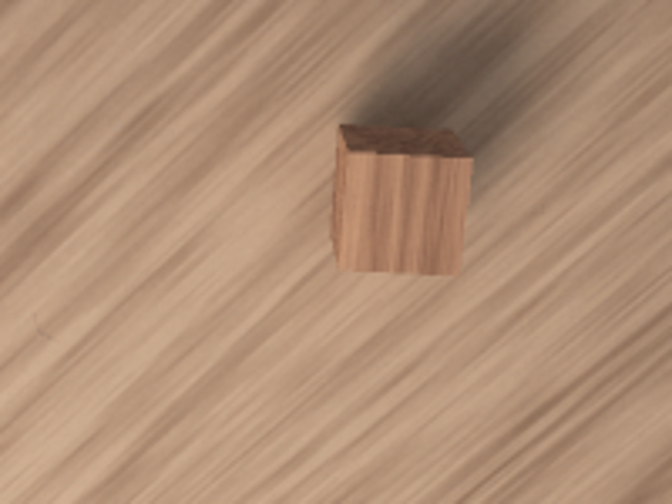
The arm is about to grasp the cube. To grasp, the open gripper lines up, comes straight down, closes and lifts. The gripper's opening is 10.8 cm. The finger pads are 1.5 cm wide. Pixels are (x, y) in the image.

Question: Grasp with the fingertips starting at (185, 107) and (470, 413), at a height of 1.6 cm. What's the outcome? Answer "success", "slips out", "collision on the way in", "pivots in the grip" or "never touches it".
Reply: slips out
